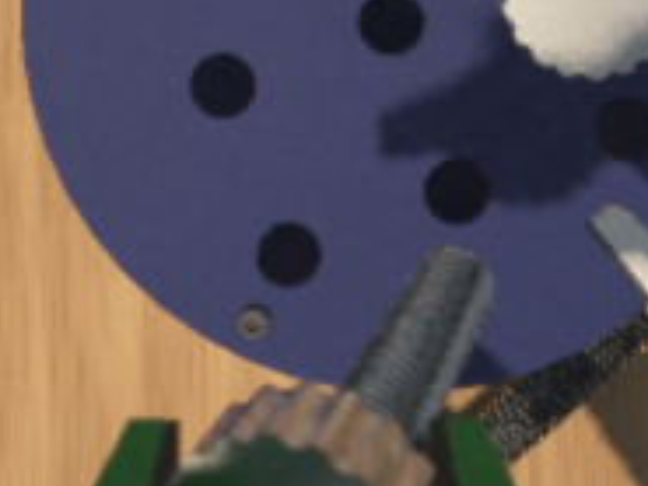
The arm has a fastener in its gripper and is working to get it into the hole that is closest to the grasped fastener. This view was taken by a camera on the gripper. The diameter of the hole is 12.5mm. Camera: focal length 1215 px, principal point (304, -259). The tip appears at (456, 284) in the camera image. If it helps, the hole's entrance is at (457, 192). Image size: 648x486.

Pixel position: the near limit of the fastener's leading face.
(448, 245)
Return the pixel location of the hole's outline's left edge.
(424, 199)
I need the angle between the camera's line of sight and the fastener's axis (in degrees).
27.9
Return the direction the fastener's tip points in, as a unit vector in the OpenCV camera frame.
[0.36, -0.01, 0.93]
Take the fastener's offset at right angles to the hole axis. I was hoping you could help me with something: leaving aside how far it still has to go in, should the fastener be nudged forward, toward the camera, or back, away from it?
back
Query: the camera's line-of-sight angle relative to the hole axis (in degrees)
21.6
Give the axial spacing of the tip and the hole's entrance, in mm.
46
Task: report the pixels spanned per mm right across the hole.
5.4
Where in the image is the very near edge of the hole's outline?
(450, 159)
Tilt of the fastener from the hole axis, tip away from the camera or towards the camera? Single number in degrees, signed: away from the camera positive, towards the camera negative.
4.3
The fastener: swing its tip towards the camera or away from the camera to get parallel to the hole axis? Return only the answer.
Towards
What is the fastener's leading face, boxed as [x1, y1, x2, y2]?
[418, 245, 494, 323]
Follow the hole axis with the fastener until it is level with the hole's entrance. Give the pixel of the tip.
(433, 170)
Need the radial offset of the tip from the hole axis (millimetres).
6
